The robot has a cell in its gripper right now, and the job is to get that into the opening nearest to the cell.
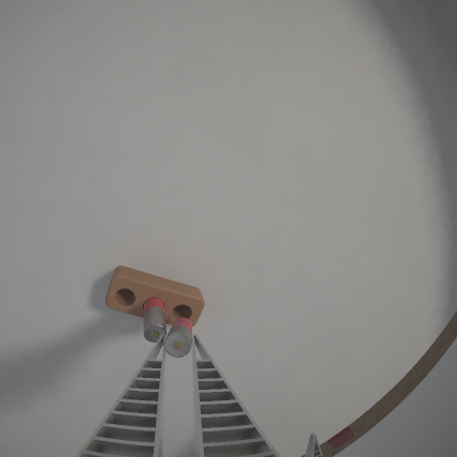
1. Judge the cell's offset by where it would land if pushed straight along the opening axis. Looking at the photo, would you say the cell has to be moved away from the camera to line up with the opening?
No

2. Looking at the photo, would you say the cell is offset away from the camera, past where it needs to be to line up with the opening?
Yes

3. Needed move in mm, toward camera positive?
3.4 mm

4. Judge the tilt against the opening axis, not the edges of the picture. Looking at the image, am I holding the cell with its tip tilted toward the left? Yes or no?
No

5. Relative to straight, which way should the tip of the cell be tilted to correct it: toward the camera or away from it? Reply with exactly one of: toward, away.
toward

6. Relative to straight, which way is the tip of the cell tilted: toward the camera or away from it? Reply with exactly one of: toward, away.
away

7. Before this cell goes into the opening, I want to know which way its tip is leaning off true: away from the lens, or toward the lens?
Away from the lens

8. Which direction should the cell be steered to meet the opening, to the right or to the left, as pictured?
It should be steered to the right.

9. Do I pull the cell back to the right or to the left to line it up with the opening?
right

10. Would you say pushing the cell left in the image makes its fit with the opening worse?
Yes
